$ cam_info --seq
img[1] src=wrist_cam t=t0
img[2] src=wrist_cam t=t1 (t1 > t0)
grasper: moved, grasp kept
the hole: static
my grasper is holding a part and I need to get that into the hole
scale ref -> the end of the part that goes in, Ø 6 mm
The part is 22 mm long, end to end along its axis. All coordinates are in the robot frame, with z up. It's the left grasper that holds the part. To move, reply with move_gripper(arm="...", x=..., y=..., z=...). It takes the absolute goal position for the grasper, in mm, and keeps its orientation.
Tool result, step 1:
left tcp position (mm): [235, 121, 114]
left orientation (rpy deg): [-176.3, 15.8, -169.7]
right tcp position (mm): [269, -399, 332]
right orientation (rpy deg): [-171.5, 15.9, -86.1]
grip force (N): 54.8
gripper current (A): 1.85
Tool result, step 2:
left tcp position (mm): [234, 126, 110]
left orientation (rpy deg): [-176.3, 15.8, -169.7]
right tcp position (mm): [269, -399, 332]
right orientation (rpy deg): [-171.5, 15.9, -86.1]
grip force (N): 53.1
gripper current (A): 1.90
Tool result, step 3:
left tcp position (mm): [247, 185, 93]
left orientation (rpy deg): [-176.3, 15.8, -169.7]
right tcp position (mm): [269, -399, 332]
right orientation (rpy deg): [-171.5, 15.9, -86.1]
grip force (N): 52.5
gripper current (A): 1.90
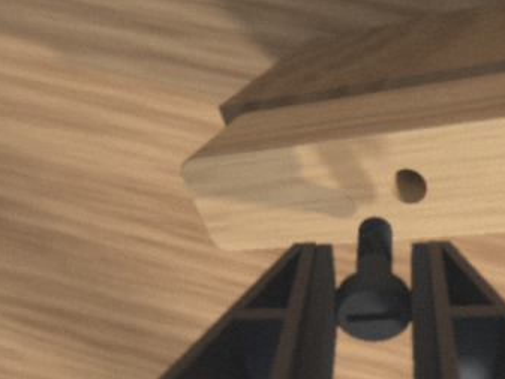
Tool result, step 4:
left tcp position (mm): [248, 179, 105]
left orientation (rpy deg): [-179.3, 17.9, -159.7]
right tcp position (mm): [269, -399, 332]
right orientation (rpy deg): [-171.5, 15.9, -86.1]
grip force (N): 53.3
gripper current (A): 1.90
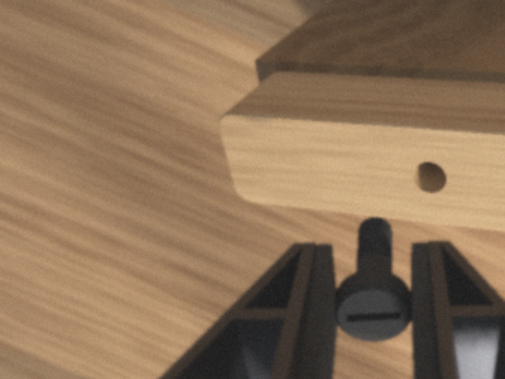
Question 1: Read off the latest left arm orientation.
[-179.3, 17.9, -159.7]
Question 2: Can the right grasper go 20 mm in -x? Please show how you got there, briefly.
Now at [269, -399, 332]
Move by [-20, 0, 0]
x: 269 - 20 = 249
y: -399 + 0 = -399
z: 332 + 0 = 332
So: move_gripper(arm="right", x=249, y=-399, z=332)
